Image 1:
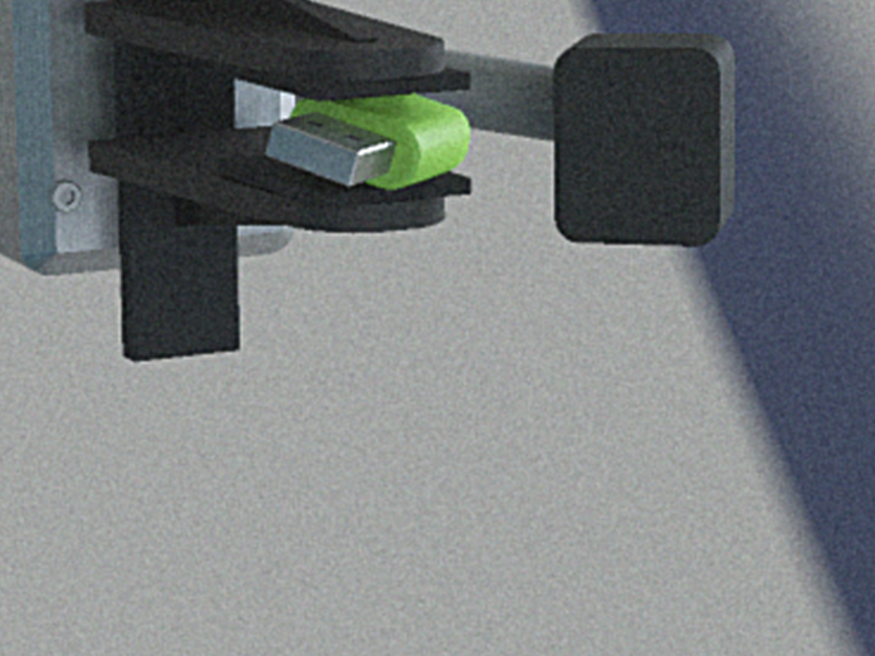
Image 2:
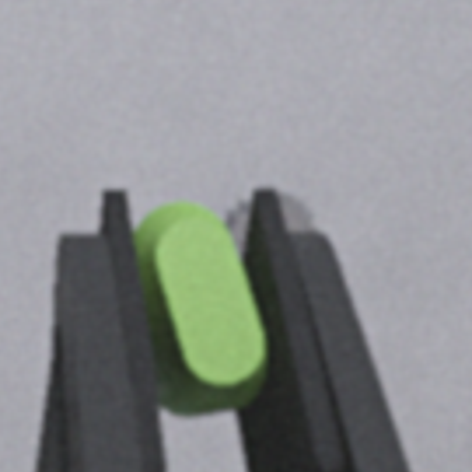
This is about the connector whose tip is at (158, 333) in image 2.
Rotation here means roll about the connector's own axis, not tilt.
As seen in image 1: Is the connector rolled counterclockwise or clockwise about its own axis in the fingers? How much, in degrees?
clockwise, 16 degrees

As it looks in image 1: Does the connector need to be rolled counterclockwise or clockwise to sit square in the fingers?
counterclockwise

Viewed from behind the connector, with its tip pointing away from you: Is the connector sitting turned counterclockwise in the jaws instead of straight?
yes

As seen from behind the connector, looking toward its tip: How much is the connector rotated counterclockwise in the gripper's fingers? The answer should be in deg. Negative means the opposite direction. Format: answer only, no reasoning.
16
